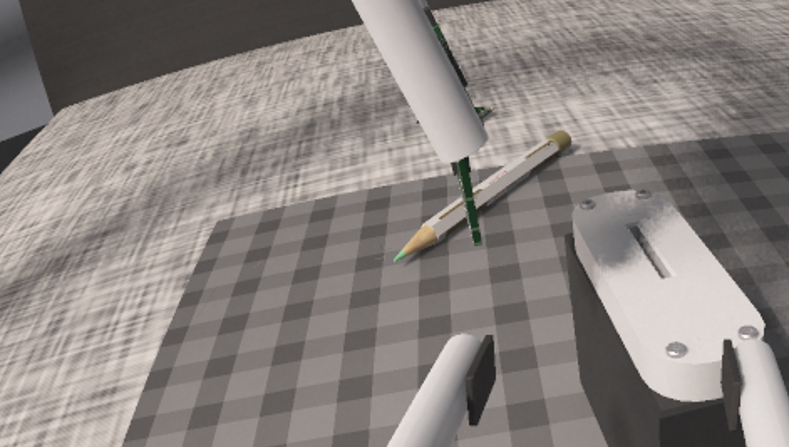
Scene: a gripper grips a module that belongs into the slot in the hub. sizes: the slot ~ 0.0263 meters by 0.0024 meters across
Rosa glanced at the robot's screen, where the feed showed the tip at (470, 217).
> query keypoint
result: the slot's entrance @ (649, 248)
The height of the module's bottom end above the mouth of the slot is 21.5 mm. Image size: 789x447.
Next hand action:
Shift the module 39 mm to the right and 16 mm further from the camera. Then slide it straight in.

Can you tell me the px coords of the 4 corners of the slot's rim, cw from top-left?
(627, 225), (637, 223), (672, 274), (662, 276)

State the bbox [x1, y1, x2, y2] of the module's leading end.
[460, 191, 482, 247]

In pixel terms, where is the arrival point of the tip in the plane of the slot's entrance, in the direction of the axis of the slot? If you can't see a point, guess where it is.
(485, 302)

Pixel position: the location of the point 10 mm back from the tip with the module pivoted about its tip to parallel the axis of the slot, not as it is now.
(463, 174)
